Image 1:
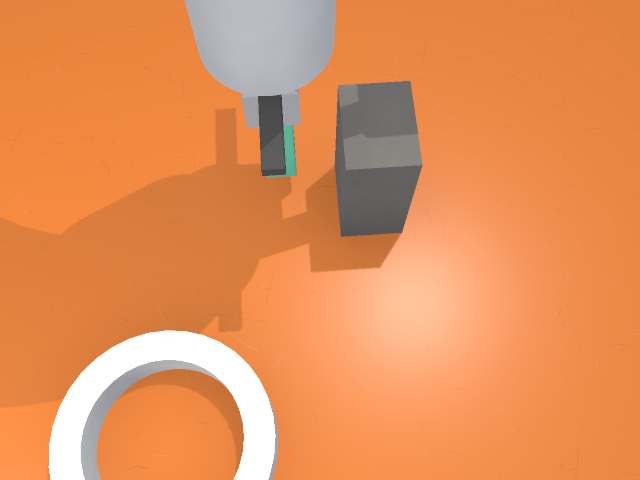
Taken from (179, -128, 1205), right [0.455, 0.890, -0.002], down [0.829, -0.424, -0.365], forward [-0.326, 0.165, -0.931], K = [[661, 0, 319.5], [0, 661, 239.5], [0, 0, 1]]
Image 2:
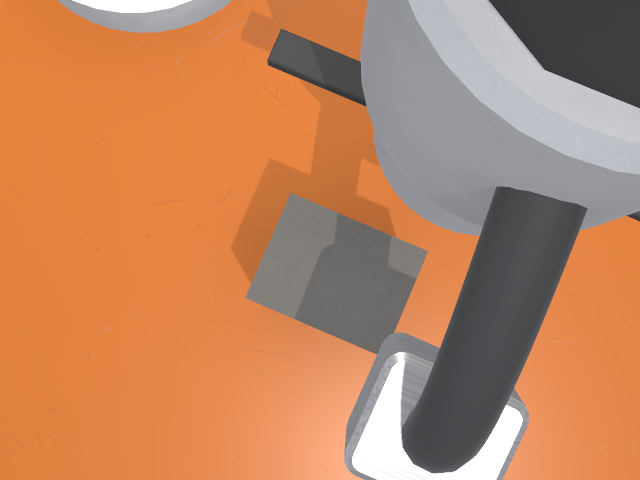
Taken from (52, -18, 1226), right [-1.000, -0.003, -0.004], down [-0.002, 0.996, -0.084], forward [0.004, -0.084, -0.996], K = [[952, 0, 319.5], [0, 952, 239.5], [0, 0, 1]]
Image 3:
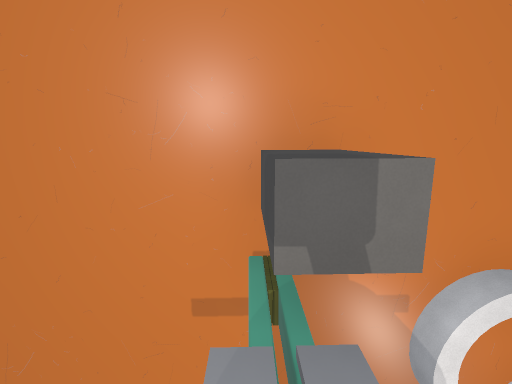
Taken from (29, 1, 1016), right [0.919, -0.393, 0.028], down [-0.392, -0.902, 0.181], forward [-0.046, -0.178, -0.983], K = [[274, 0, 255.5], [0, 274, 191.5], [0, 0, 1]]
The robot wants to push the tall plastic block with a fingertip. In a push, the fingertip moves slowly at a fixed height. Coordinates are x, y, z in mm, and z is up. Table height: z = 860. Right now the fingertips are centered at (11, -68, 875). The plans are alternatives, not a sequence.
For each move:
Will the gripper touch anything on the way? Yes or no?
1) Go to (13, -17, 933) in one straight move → Yes
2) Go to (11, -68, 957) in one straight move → No
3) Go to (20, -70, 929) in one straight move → No
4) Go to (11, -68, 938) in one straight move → No
